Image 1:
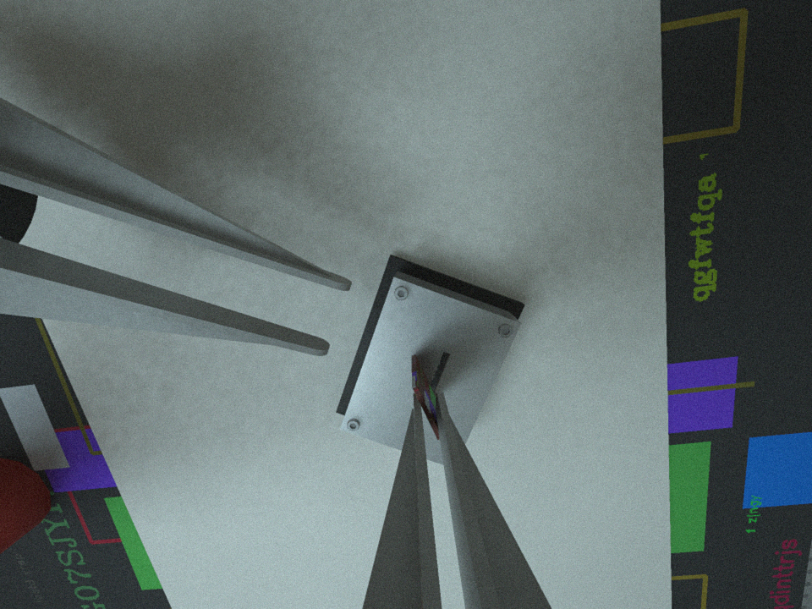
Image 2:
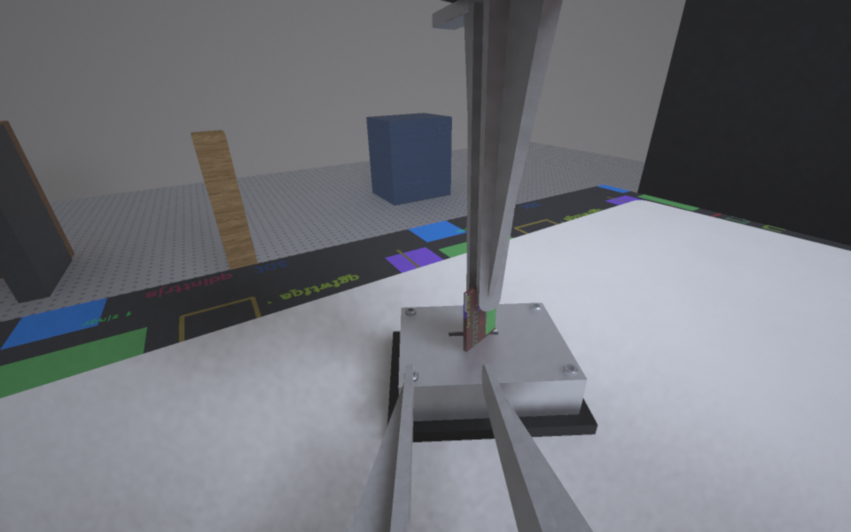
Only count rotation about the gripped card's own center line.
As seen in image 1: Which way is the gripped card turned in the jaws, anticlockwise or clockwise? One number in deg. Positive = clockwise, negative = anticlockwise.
-24
